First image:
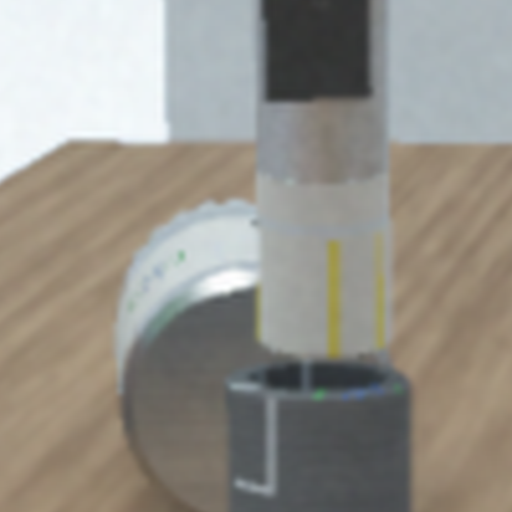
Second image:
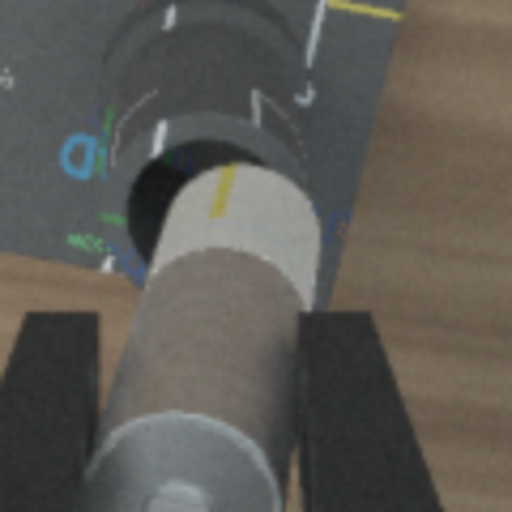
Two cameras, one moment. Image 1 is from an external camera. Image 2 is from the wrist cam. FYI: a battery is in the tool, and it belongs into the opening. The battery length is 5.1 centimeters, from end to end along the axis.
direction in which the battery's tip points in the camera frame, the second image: [0.11, -0.34, 0.93]
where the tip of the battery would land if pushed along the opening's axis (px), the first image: (325, 371)
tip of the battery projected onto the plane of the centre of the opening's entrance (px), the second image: (242, 222)
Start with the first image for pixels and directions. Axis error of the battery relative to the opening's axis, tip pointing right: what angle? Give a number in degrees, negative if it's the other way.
-0.2
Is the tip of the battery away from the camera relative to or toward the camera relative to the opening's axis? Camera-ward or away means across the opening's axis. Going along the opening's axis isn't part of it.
away
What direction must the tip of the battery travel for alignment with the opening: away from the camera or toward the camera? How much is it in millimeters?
toward, 3.4 mm
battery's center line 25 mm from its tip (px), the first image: (322, 125)
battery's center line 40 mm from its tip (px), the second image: (196, 440)
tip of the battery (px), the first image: (324, 340)
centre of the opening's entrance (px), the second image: (205, 214)
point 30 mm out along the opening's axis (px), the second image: (207, 350)
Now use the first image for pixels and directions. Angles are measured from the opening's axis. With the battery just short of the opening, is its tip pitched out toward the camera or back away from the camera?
Back away from the camera
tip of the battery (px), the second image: (243, 236)
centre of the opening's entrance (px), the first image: (317, 377)
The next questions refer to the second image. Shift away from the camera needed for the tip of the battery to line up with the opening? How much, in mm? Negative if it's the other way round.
-0.9
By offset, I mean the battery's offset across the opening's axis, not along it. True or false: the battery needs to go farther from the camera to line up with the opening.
False
